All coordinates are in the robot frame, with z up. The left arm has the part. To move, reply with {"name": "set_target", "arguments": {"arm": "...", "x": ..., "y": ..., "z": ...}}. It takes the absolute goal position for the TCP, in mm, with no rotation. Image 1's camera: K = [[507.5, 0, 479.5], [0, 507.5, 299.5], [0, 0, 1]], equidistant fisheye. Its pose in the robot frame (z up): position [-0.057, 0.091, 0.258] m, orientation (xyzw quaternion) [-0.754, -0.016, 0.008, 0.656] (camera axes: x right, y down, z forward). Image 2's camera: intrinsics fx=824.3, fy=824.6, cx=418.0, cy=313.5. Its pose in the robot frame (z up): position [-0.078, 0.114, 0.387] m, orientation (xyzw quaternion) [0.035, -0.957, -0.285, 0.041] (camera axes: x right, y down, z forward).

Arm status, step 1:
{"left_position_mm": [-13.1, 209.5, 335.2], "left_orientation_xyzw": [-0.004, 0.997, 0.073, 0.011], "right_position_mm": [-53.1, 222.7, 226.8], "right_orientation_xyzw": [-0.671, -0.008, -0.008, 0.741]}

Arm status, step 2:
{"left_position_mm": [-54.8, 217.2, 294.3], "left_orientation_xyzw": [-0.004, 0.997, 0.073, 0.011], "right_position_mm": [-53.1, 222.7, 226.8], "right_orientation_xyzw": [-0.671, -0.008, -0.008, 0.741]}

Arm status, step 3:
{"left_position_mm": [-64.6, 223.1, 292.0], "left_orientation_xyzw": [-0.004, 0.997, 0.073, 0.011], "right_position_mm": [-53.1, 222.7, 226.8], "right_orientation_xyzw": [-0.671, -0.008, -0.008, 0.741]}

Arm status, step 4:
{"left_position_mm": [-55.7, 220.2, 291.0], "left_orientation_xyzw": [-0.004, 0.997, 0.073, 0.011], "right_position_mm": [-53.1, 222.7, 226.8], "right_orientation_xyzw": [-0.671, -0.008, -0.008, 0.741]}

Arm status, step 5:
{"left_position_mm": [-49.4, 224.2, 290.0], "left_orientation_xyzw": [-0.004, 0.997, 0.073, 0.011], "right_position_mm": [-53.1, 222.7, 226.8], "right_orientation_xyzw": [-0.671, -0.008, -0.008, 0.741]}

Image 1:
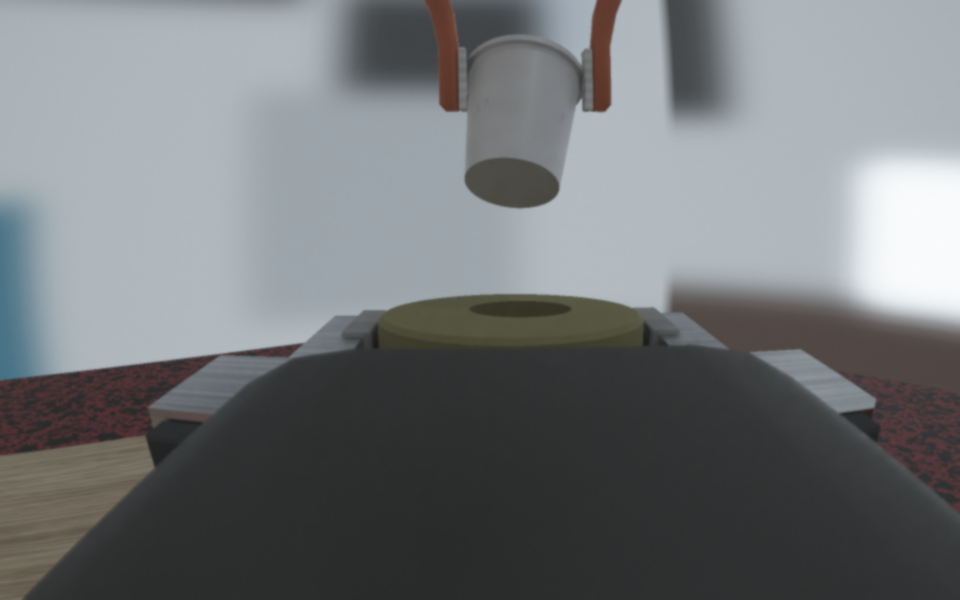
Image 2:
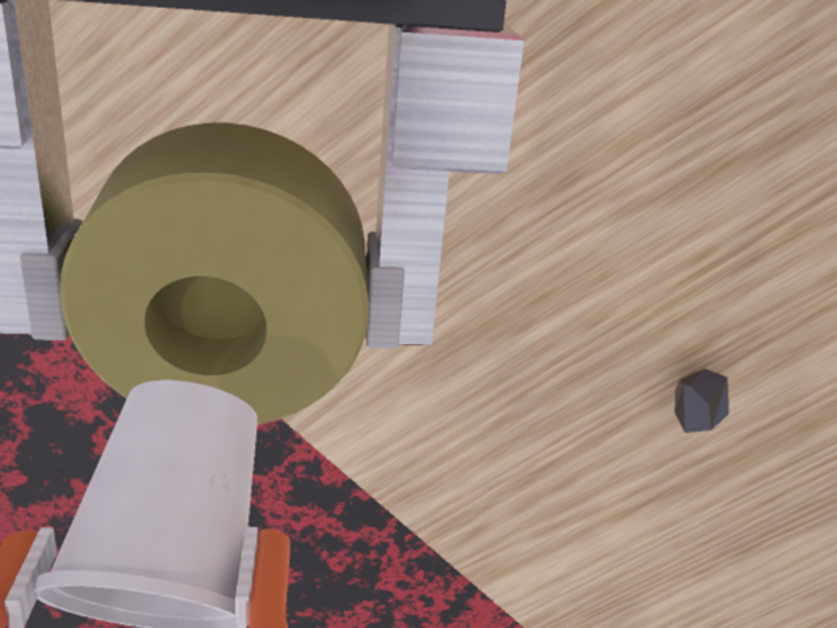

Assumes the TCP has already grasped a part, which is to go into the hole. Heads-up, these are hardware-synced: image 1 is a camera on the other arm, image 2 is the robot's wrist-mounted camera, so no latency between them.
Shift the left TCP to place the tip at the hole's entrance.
{"name": "set_target", "arguments": {"arm": "left", "x": -46.8, "y": 227.1, "z": 259.7}}
